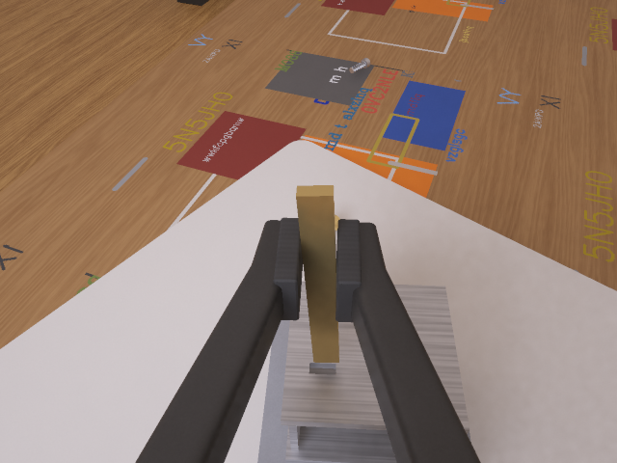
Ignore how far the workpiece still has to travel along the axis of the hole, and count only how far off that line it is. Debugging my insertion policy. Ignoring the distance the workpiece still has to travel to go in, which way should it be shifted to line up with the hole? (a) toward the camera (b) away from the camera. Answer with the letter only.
a
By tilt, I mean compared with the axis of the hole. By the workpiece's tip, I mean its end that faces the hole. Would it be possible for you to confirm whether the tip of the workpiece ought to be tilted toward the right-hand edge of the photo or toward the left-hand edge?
It ought to be tilted toward the left-hand edge.
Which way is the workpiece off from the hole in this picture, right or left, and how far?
Right, 1.3 mm
